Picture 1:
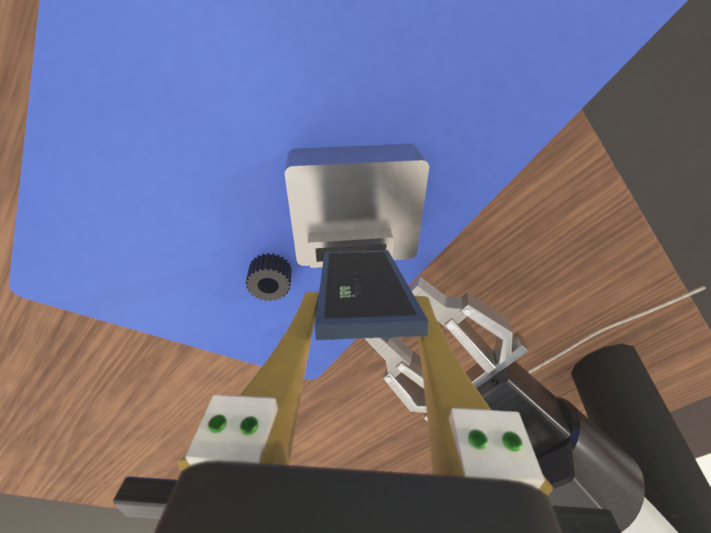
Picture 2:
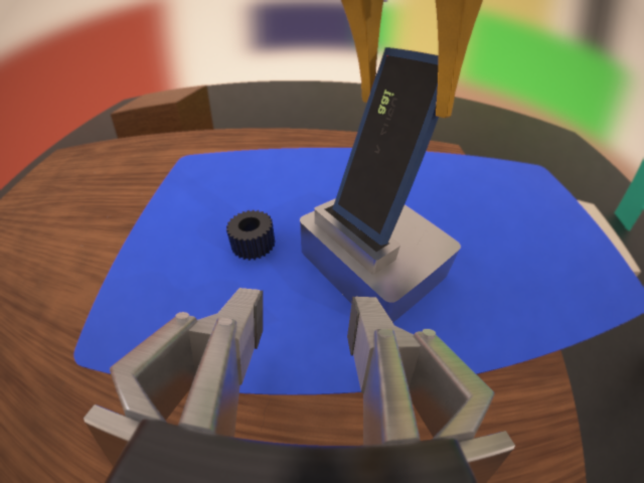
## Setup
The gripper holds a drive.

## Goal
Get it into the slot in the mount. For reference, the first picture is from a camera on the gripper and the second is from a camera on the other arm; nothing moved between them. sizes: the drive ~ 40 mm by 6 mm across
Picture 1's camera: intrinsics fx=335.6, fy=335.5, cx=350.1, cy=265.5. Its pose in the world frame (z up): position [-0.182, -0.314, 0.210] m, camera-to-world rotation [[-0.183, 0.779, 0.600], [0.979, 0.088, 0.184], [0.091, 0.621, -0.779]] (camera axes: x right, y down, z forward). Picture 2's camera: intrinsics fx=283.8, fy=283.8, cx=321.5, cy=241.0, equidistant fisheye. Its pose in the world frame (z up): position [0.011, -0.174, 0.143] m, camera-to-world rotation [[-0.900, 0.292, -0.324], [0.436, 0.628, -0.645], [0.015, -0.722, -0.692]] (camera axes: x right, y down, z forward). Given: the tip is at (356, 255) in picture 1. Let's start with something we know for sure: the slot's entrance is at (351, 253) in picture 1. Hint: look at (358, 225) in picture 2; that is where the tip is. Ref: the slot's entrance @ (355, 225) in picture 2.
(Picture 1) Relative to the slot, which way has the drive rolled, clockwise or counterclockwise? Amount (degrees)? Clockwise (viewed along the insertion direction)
Clockwise, 0.9°

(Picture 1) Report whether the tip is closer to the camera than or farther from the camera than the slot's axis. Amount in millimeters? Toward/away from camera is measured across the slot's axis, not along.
Farther, 1.0 mm

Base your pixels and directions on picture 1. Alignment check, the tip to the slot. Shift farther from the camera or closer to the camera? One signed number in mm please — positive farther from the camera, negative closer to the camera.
-1.0

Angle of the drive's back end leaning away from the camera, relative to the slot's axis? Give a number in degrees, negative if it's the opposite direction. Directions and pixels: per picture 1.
-21.1

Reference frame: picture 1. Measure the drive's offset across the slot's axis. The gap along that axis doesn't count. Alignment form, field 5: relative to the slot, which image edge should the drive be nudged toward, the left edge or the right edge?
Left edge

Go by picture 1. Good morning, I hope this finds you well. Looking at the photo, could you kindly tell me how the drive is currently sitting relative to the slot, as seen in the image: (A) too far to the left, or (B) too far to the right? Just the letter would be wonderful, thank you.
B

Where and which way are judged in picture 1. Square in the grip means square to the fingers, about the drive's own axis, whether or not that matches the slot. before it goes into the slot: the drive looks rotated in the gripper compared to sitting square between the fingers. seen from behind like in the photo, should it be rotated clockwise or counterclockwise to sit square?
clockwise

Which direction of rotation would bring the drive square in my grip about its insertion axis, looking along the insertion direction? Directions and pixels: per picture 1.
Clockwise
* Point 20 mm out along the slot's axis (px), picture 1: (354, 273)
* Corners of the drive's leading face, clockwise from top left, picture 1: (325, 252), (387, 250), (387, 258), (325, 260)
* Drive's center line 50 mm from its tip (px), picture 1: (362, 283)
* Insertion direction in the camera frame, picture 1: [-0.09, -0.62, 0.78]
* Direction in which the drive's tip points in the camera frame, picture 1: [-0.04, -0.30, 0.95]
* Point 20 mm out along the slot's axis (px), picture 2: (358, 196)
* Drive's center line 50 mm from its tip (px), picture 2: (389, 140)
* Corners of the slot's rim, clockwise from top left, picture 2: (323, 209), (337, 203), (390, 243), (376, 252)
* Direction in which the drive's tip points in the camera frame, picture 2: [-0.28, 0.84, 0.46]
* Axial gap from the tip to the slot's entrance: 2.0 mm
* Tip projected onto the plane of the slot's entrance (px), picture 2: (358, 228)
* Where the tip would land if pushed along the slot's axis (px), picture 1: (356, 253)
